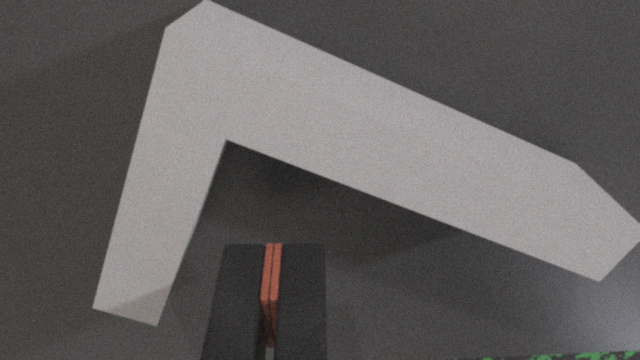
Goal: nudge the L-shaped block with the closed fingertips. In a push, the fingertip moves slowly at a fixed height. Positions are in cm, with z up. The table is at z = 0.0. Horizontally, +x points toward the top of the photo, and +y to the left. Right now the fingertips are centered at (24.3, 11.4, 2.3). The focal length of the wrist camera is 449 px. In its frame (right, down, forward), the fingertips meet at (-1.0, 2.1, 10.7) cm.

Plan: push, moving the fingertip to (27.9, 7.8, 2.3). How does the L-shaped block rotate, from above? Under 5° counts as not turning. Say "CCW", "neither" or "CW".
CCW
